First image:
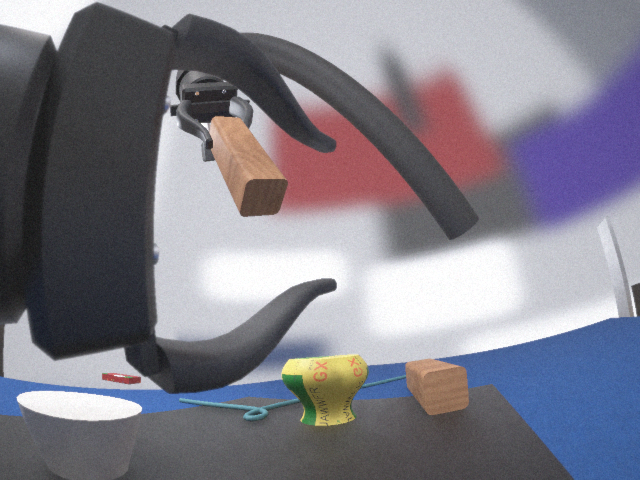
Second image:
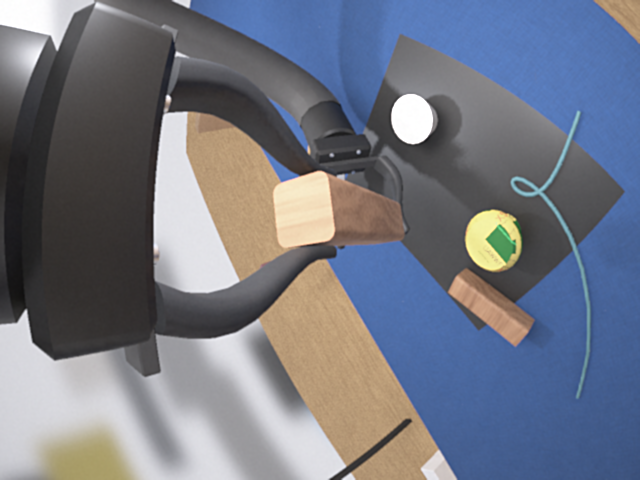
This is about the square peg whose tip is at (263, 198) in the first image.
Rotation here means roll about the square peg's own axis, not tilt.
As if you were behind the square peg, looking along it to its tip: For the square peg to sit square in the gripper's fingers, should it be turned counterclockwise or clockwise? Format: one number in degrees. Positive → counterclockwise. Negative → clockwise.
-8.2
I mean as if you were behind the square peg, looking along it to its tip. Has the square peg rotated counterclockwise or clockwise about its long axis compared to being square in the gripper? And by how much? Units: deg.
Counterclockwise, 8.2 degrees
